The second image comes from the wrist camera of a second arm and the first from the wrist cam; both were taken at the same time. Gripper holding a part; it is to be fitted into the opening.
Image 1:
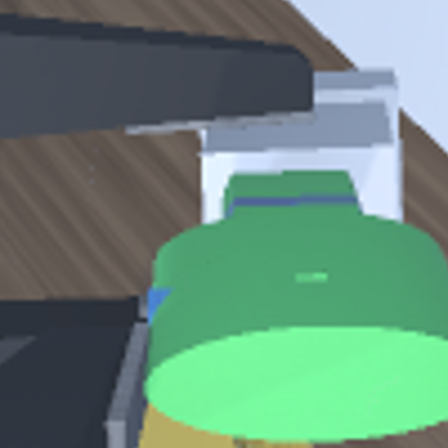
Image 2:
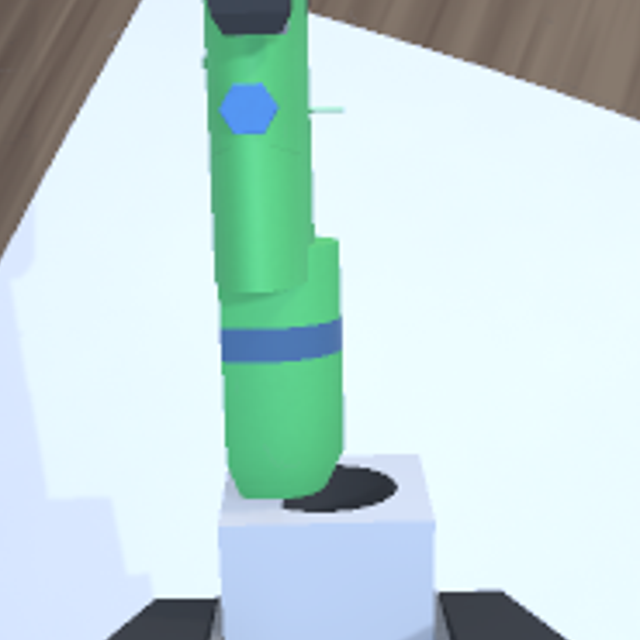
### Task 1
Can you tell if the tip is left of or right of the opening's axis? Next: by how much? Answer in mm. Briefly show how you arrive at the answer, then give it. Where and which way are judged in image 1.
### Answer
Tip at (288, 199), opening at (301, 242)
Gap along the axis ≈ 0.8 mm
Pushed straight in, it lands at (288, 197)
Its miss has a component of 14.7 px left
Scale that way ≈ 9.63 px/mm
Offset = 14.7 / 9.63 = 1.5 mm
So: left, 1.5 mm

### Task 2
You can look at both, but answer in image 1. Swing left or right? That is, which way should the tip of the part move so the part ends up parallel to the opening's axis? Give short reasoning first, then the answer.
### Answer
Tip at (288, 199)
50 mm back along its center line: (319, 371)
If it were straight, that would be at (279, 374)
The difference has a component of 39.1 px right
At about 13.13 px/mm, that's 39.1 / 13.13 = 3.0 mm
Its rear end leans asin(3.0 / 50) = 3° that way, so its tip points left
So: right

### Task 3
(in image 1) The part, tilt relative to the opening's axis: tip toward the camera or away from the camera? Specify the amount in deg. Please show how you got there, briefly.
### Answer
Tip at (288, 199)
50 mm back along its center line: (319, 371)
If it were straight, that would be at (279, 374)
The difference has a component of 3.6 px toward the camera
At about 12.25 px/mm, that's 3.6 / 12.25 = 0.3 mm
Its rear end leans asin(0.3 / 50) = 0° that way
So: 0 degrees

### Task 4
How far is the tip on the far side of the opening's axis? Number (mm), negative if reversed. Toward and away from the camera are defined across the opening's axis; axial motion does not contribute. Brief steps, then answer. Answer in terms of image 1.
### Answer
Image 1: tip at (288, 199), opening at (301, 242)
Image 2: tip at (274, 485), opening at (325, 487)
Let g be the gap along the axis, d the offset away from image 1's camera, and s the offset to the right in image 1
s ≈ -1.5 mm
In image 1 it looks -4.4 mm out along the axis: 0.29 g + 0.96 d + 0.01 s = -4.4
In image 2 it looks 0.4 mm out along the axis: 0.94 g - 0.03 d + 0.33 s = 0.4
Solving: g = 0.8 mm, d = -4.8 mm
So: -4.8
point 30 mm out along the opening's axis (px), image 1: (299, 341)
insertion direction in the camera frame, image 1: [0.04, -0.30, 0.95]
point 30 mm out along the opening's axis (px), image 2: (316, 183)
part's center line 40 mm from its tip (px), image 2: (258, 70)
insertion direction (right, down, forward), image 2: [0.03, 0.93, 0.37]
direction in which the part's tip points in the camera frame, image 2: [0.03, 0.95, 0.31]
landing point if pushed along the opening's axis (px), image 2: (274, 492)

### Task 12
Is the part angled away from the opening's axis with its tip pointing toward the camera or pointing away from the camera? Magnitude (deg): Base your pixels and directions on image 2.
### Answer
toward, 3 degrees

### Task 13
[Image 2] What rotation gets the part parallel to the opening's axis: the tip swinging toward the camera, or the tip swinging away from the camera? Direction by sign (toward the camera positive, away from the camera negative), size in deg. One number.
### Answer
-3
